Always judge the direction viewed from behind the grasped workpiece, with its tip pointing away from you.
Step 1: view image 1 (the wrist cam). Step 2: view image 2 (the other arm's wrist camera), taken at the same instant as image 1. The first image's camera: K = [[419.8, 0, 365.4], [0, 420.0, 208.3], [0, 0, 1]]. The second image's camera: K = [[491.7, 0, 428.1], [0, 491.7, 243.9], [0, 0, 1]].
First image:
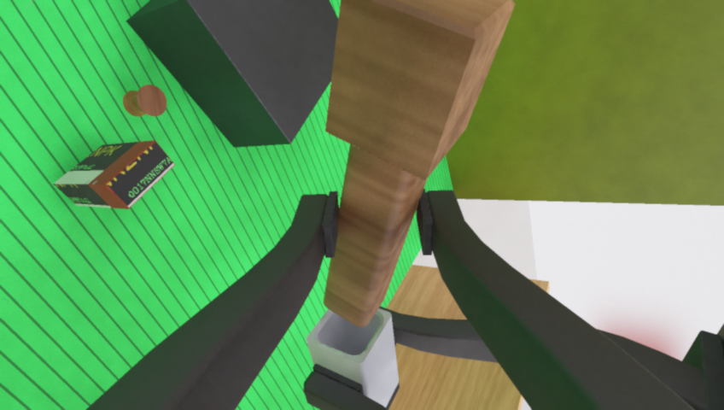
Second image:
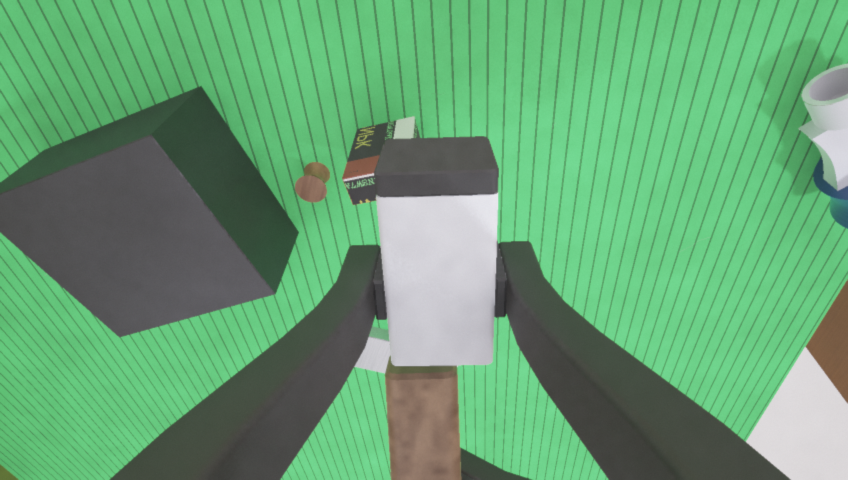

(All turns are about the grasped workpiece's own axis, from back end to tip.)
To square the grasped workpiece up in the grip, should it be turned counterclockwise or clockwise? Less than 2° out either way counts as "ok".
counterclockwise
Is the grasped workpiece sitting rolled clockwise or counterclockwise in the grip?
clockwise
